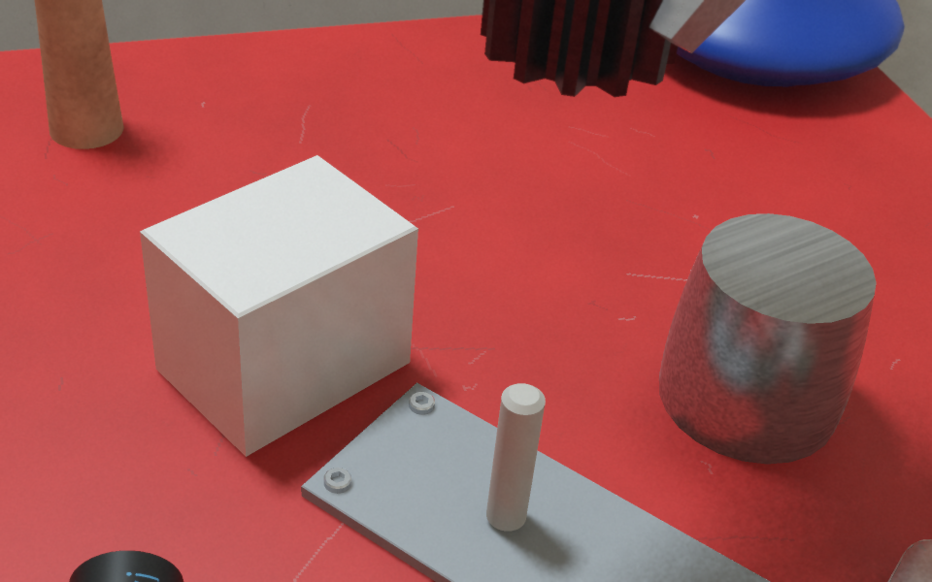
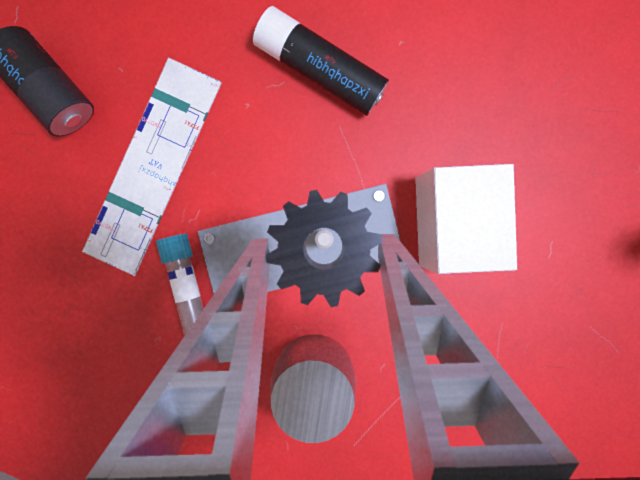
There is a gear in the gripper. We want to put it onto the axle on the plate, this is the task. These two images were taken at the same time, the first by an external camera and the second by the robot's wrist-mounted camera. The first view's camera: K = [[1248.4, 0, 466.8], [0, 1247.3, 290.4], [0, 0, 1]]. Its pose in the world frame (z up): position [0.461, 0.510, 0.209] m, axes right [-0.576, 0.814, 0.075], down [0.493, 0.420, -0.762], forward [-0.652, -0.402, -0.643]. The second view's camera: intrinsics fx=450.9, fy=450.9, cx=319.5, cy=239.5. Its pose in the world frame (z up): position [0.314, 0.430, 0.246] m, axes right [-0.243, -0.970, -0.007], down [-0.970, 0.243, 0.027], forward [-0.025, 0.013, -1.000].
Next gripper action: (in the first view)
It's lined up and straight, so push it straight on.
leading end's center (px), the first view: (577, 46)
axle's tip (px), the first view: (524, 394)
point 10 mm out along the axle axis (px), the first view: (529, 356)
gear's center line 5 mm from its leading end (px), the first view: (581, 16)
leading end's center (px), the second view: (324, 246)
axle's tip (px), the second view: (324, 239)
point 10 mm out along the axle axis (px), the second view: (324, 239)
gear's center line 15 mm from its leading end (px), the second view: (323, 248)
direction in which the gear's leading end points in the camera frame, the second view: [0.01, -0.03, 1.00]
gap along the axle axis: 75 mm
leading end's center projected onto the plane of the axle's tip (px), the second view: (323, 239)
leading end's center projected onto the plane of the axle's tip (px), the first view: (525, 395)
